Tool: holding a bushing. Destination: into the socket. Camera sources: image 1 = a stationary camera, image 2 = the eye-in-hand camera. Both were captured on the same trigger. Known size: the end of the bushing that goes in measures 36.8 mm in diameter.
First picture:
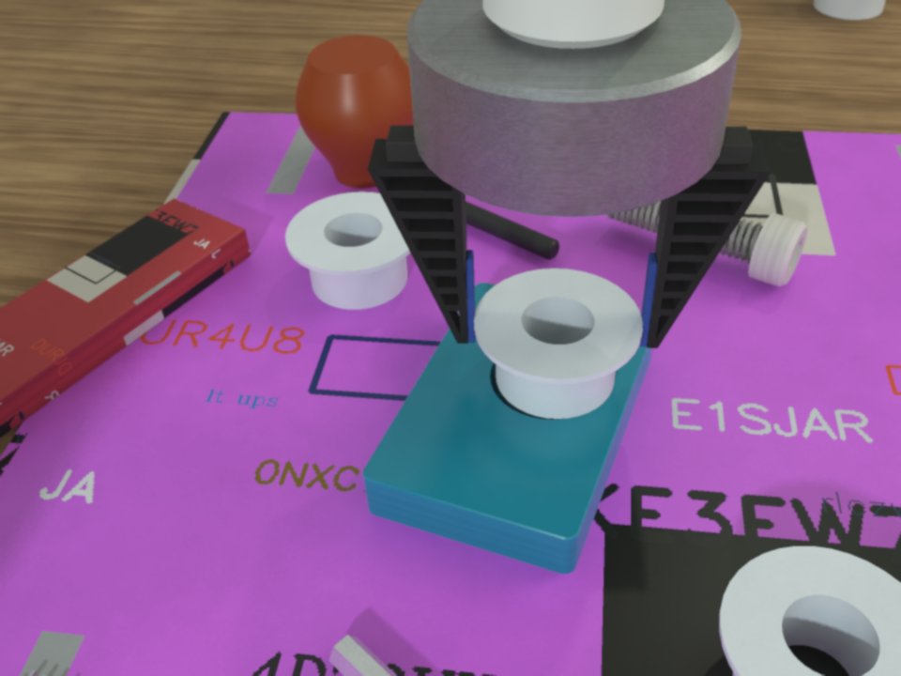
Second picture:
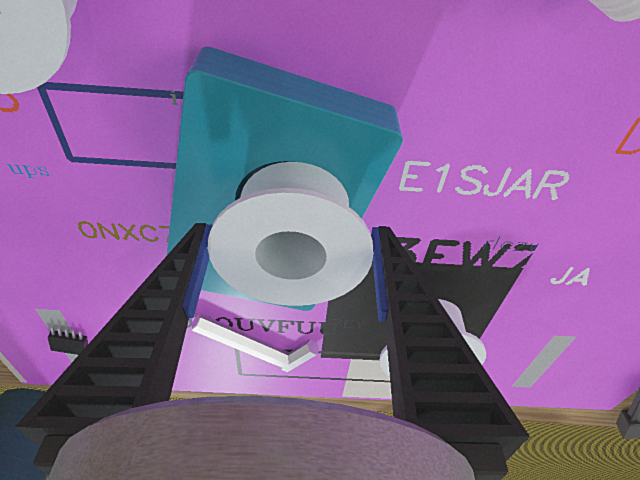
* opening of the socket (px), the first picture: [549, 376]
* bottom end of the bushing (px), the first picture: [554, 375]
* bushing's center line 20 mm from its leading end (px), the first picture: [557, 327]
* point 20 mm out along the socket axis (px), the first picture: [551, 328]
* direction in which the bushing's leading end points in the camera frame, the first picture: [0.04, 0.74, 0.67]
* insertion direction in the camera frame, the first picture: [0.04, 0.74, 0.67]
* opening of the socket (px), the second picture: [289, 206]
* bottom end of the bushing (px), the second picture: [294, 206]
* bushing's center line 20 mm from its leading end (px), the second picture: [291, 249]
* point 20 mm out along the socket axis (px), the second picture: [285, 249]
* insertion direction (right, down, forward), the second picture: [0.01, -0.71, 0.70]
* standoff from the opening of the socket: 0.2 mm
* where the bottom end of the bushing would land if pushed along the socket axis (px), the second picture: [294, 206]
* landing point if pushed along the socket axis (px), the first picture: [554, 376]

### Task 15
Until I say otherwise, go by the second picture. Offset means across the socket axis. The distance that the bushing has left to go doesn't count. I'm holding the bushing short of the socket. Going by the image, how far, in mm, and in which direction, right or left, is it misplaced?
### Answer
1.8 mm, right

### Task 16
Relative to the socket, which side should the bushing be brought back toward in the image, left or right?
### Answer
Left

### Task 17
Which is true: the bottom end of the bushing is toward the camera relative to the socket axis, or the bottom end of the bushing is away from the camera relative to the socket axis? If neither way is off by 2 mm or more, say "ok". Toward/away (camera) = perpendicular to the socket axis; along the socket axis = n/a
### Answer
ok

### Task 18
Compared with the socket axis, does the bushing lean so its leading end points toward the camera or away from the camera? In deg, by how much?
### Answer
0 degrees

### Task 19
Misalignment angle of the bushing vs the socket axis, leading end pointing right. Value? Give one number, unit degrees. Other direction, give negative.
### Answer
0

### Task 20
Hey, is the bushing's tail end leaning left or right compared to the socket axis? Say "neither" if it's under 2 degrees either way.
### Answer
neither

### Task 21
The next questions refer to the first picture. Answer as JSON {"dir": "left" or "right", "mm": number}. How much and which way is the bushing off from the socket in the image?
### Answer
{"dir": "right", "mm": 1.8}
